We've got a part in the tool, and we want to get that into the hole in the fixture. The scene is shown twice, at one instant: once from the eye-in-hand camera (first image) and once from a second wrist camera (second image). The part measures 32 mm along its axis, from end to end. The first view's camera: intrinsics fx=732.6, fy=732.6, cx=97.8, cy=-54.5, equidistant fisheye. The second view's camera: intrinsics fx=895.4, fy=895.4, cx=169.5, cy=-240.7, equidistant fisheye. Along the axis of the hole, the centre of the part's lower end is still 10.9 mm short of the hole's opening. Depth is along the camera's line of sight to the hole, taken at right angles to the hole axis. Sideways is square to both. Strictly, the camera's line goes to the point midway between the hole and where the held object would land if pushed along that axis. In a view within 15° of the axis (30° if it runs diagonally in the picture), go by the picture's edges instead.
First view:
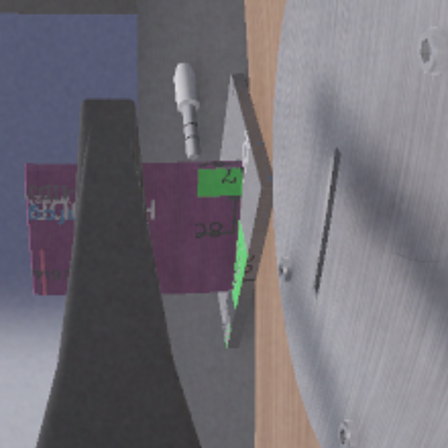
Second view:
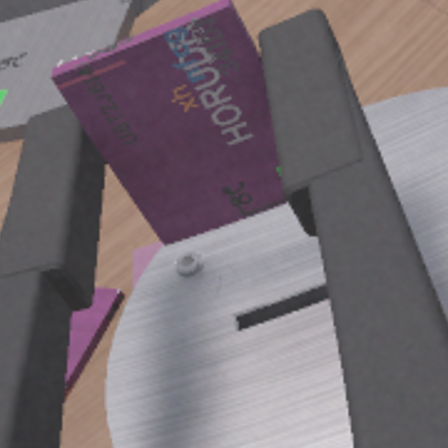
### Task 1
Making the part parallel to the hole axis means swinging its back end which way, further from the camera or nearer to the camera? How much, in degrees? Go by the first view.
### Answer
2 degrees nearer

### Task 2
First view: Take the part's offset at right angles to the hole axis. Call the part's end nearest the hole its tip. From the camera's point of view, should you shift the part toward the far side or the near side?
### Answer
The near side

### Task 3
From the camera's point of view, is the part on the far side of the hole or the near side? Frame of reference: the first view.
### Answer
The far side

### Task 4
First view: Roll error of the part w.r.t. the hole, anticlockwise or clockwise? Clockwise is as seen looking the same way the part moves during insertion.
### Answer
Clockwise
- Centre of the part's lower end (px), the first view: [237, 229]
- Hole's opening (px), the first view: [325, 225]
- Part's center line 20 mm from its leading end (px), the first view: [107, 233]
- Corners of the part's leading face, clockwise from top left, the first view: [242, 160], [244, 167], [232, 291], [231, 283]
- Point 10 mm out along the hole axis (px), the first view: [258, 230]
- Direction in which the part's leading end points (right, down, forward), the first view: [1.00, -0.01, -0.02]
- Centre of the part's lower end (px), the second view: [245, 214]
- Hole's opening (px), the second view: [321, 291]
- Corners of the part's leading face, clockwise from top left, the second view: [165, 237], [326, 178], [328, 188], [165, 247]
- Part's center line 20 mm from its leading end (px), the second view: [181, 110]
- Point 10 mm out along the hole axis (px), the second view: [295, 247]
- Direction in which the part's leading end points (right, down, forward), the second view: [0.44, 0.88, 0.20]
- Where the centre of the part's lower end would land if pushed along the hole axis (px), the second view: [274, 261]
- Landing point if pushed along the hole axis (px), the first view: [305, 224]

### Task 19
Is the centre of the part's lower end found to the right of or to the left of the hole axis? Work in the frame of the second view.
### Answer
Left
